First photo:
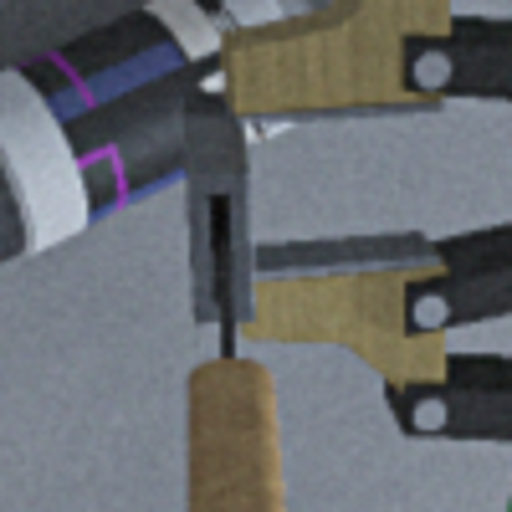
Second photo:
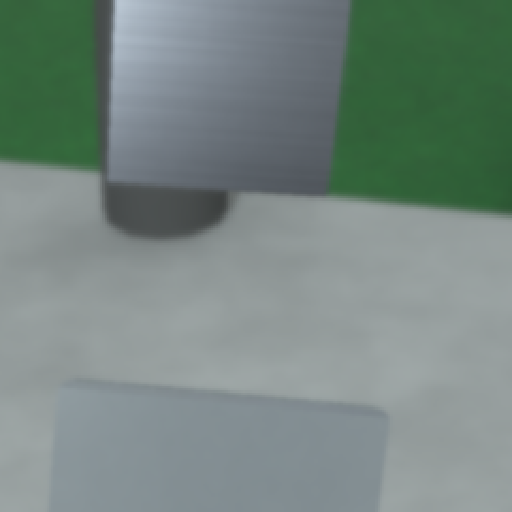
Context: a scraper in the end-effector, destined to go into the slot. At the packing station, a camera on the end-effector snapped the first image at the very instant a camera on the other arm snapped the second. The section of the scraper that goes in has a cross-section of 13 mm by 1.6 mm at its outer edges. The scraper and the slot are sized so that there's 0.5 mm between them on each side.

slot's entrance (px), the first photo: (221, 249)
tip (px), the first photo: (225, 295)
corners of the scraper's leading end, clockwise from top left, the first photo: (220, 244), (226, 244), (231, 345), (224, 346)
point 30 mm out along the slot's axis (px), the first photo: (226, 341)
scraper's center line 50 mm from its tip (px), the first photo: (234, 485)
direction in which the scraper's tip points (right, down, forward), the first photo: [-0.06, -0.54, 0.84]
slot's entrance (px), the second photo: (224, 393)
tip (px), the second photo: (216, 189)
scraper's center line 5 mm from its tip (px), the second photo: (224, 96)
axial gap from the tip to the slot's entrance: 0.0113 m
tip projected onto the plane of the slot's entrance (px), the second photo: (196, 390)
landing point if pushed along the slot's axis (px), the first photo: (223, 262)
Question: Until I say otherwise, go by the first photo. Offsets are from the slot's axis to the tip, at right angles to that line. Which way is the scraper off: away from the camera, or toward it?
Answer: away
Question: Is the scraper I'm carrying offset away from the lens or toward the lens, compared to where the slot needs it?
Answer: It's offset away from the lens.
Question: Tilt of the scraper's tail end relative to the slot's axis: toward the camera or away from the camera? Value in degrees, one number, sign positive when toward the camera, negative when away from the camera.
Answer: -1
